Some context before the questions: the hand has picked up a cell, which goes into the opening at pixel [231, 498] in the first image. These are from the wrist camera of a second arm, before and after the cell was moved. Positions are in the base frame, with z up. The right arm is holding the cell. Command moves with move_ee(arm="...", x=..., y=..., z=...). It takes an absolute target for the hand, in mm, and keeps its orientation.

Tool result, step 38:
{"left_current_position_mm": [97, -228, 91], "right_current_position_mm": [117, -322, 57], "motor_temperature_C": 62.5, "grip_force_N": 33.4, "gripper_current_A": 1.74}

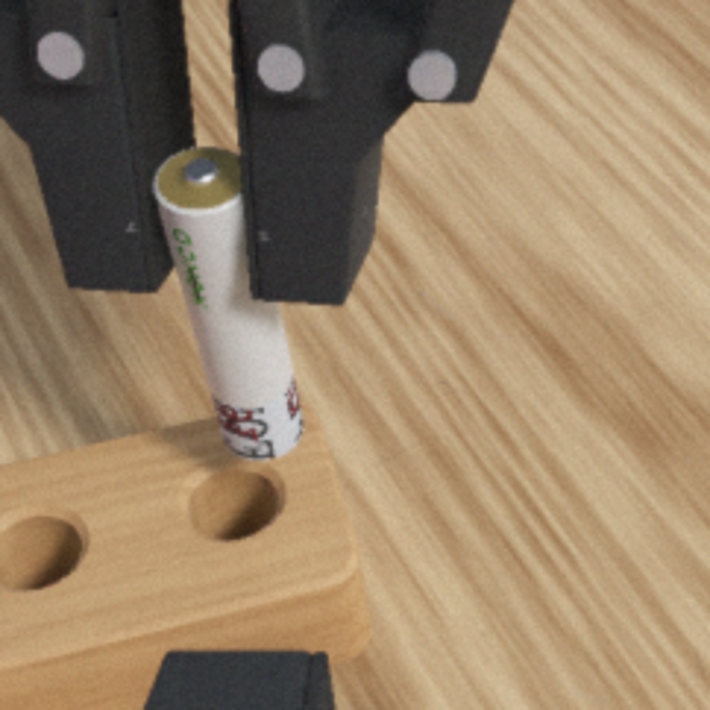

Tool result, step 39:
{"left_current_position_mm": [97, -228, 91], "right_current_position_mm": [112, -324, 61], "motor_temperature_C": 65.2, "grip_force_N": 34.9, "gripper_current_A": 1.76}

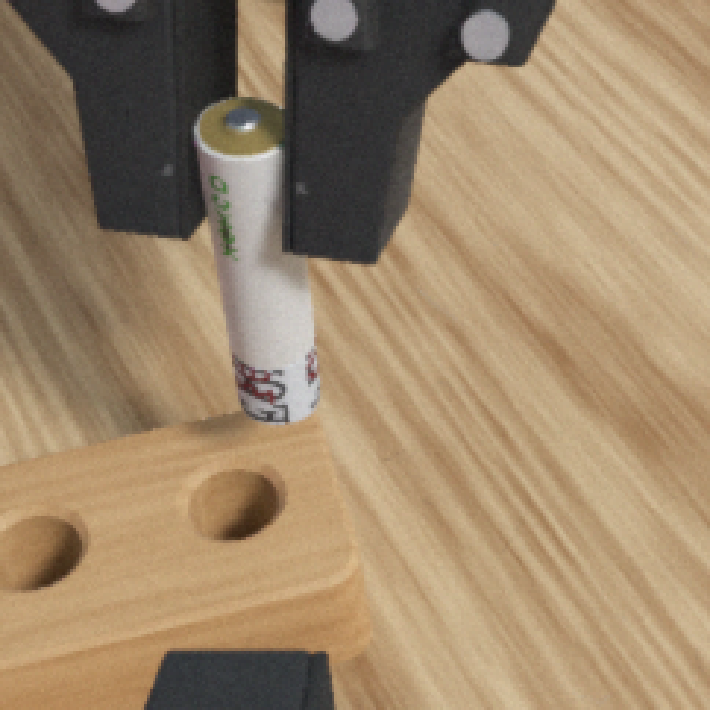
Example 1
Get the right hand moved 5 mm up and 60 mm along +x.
move_ee(arm="right", x=172, y=-324, z=66)
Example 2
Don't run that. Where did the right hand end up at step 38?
[117, -322, 57]
